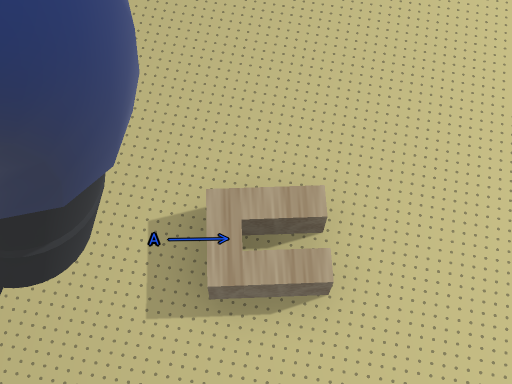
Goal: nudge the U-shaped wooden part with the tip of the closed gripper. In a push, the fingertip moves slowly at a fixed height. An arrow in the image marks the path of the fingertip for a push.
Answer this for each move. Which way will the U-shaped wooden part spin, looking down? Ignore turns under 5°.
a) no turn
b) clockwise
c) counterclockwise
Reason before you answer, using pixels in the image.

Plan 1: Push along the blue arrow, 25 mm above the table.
Center of mass: (262, 242)
Path: (168, 239) to (227, 238)
The line of the push goes through the center of mass.
That leaves almost no lever to turn it.
Answer: a
